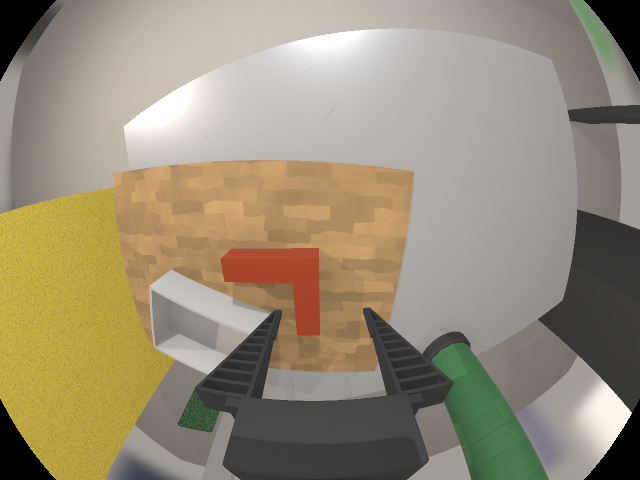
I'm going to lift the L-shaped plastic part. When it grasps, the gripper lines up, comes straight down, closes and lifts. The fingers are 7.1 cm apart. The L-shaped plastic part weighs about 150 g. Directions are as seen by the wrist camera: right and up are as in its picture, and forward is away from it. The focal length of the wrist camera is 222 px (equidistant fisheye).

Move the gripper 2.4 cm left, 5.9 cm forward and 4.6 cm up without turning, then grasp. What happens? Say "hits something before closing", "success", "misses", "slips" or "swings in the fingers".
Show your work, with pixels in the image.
Open fingertips: [269, 254] and [332, 253]
Their height above the table: 1.1 cm
Way in: a finger hits the L-shaped plastic part at [263, 264].
Answer: hits something before closing

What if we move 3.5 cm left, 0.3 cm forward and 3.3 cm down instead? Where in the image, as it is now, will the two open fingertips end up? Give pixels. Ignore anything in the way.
[248, 340] and [323, 342]

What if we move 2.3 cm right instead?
[308, 312] and [387, 308]

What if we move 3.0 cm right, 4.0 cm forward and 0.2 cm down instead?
[317, 301] and [383, 298]

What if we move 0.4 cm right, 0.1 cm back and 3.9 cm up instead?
[285, 268] and [369, 265]

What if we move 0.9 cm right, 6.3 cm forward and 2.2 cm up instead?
[298, 276] and [360, 274]

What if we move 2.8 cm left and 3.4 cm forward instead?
[260, 300] and [329, 300]

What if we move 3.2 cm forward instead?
[287, 302] and [357, 300]
